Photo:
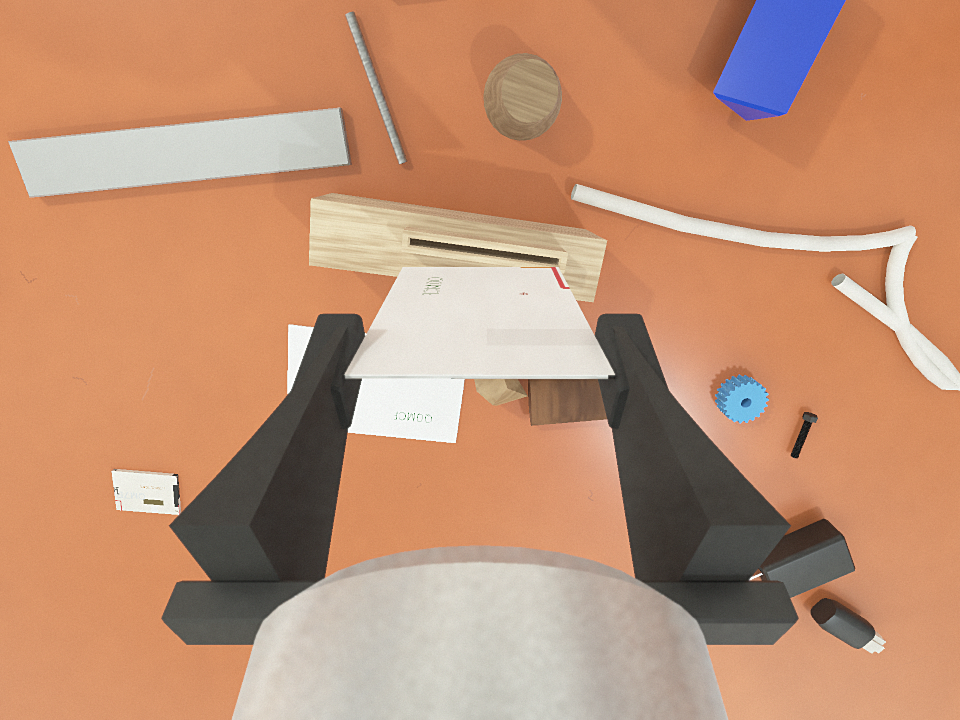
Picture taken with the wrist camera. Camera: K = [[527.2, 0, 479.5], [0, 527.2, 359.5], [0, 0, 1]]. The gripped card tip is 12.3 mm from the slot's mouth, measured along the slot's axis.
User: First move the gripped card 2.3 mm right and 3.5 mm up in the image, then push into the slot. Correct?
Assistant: Not yet. Tilt the gripped card's back end 3° right and 4° up in the image, pivoting on its tip. Roll it 8° clockwise, as seen from its back end. Then make that move, and push it straight in.
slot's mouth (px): (485, 252)
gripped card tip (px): (480, 267)
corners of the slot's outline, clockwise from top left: (410, 238), (559, 258), (558, 265), (409, 245)
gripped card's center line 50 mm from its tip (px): (480, 316)
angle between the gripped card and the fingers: 19°
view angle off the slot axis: 10°
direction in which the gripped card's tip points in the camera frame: [0.00, -0.41, 0.91]
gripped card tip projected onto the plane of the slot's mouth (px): (479, 261)
